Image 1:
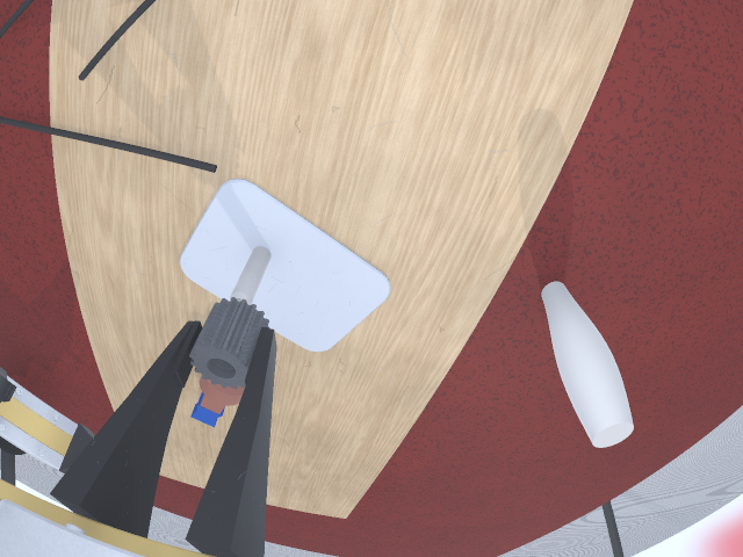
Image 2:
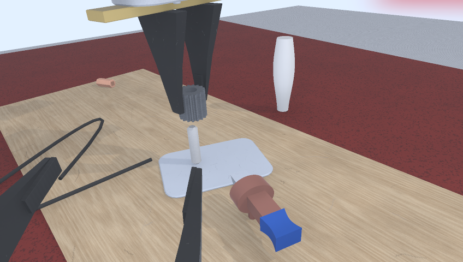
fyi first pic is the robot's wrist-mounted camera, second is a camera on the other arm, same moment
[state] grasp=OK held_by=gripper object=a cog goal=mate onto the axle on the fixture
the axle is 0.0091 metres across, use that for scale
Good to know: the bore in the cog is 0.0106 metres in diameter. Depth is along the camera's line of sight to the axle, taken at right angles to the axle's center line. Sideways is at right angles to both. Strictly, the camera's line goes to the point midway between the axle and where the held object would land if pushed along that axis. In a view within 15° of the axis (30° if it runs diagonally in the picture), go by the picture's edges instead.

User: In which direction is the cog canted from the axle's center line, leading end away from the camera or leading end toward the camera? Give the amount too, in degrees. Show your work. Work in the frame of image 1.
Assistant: If it were straight, the cog would be seen about 47° from end-on
It's seen about 49° from end-on
Its tail end leans 49 - 47 = 2° away from the camera, so its leading end points toward the camera
Answer: toward, 2 degrees

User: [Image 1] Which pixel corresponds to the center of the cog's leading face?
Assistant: (240, 320)

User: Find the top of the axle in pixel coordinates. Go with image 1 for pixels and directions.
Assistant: (239, 303)

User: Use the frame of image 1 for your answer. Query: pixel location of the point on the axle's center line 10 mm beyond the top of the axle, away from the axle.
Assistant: (232, 320)

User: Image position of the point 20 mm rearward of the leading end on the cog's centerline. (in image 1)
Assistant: (224, 360)

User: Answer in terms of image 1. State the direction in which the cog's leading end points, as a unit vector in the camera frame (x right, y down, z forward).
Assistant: [0.07, -0.63, 0.77]

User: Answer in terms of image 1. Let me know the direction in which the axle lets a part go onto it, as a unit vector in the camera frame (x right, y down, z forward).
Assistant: [0.05, -0.61, 0.79]

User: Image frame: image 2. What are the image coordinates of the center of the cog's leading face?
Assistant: (193, 115)

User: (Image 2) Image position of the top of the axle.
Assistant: (191, 126)

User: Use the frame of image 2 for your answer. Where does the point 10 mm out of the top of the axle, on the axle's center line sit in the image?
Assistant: (190, 116)

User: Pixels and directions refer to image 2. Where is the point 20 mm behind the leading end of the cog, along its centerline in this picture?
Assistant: (190, 93)

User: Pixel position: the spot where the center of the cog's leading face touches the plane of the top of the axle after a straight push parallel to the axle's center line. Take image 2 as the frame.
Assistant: (194, 125)

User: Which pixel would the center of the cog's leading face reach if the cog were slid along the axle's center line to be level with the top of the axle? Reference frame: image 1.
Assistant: (246, 304)
